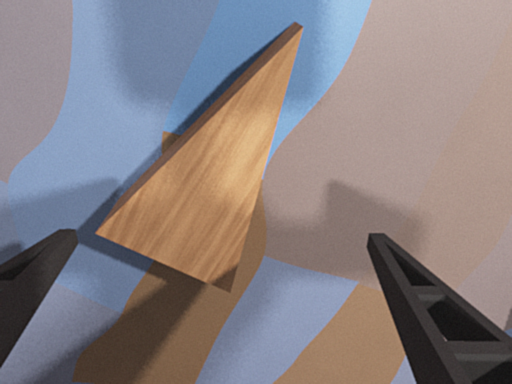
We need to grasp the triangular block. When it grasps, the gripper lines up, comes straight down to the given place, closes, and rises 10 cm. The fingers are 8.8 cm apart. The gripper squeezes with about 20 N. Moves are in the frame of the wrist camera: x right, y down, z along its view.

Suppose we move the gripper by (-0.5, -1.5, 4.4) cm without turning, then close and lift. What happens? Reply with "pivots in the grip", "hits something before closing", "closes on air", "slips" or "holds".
holds

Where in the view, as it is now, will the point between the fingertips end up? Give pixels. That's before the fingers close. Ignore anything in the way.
(218, 189)
